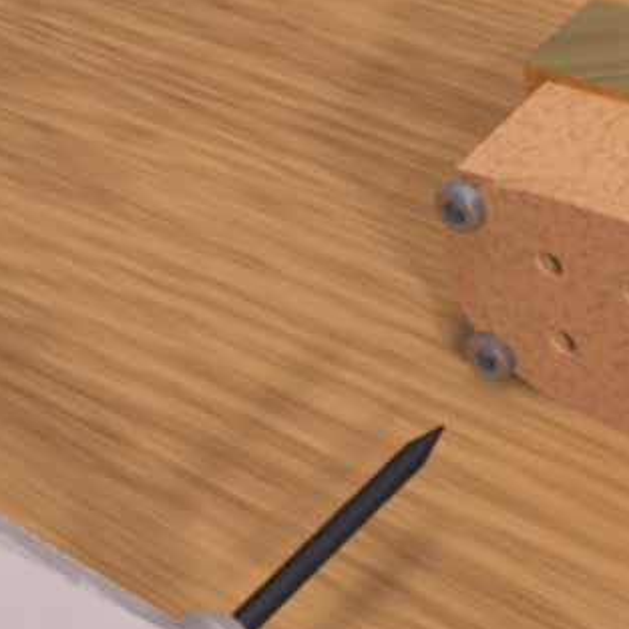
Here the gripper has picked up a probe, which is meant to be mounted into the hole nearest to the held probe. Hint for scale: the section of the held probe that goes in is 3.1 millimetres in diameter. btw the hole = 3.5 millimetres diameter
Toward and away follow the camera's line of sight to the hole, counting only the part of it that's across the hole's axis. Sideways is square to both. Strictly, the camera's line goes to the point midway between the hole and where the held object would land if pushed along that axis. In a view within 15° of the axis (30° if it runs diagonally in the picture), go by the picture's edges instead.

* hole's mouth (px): [549, 264]
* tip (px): [443, 425]
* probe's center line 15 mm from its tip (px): [349, 519]
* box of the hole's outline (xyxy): [537, 253, 560, 276]
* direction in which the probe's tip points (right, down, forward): [0.60, -0.52, 0.61]
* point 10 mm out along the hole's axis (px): [501, 316]
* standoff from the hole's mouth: 24.3 mm
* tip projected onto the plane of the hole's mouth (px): [563, 292]

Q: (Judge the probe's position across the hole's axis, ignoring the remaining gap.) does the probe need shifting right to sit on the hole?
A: no

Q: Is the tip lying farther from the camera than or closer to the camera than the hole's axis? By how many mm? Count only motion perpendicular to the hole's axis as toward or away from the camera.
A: 2.2 mm farther

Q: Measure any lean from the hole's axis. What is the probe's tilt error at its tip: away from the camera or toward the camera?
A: The tip is off by 6° toward the camera.

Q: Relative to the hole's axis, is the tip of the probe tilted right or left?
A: right
